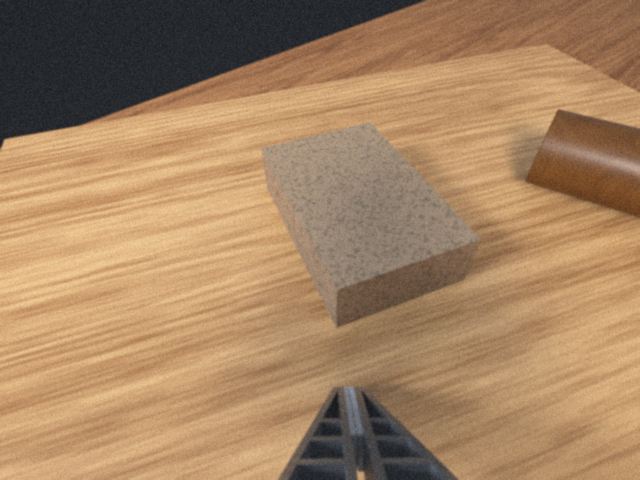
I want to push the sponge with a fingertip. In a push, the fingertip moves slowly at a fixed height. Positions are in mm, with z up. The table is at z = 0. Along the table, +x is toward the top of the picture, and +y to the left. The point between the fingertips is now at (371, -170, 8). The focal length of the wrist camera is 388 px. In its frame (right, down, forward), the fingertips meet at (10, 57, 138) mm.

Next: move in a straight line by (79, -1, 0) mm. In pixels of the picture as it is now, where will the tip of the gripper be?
(342, 238)

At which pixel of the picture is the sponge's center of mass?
(355, 209)

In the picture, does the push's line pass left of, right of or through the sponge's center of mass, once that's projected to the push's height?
Left of it

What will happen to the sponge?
It slides, and turns clockwise by about 10° (seen from above).

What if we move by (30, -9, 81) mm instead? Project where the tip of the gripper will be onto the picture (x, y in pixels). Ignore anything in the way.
(391, 160)
